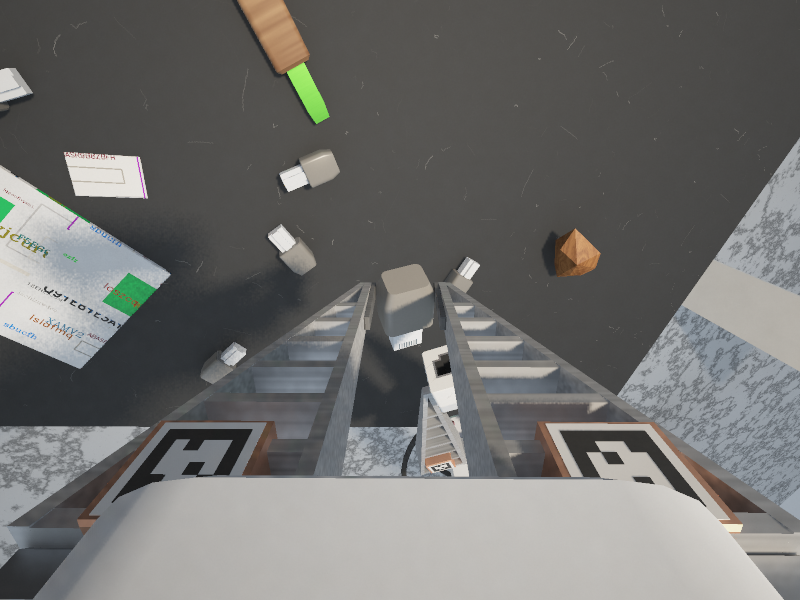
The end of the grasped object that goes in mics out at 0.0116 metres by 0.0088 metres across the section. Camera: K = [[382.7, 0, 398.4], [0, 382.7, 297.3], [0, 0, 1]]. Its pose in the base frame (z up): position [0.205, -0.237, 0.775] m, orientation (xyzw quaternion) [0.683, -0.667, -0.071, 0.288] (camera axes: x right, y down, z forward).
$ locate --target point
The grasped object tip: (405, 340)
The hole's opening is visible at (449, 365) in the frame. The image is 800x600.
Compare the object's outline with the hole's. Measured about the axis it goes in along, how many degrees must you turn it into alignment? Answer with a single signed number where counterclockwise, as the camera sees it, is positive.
-10 degrees
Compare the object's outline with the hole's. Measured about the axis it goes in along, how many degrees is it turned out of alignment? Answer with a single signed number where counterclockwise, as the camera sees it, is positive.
+10 degrees
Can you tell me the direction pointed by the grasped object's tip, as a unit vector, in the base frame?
[-0.93, -0.20, -0.31]
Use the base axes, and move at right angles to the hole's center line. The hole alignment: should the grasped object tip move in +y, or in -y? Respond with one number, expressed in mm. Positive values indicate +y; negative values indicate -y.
-11.1
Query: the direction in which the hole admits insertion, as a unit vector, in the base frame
[-0.85, -0.47, -0.25]
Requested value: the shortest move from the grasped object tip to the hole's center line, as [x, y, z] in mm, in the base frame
[4.9, -11.1, 4.3]
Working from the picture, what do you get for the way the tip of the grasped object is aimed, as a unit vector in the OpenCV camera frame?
[0.01, 0.65, 0.76]
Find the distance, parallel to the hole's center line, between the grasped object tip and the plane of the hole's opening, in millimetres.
26.7 mm
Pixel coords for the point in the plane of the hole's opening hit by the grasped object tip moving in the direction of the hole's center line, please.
(421, 370)
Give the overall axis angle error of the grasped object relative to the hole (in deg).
16
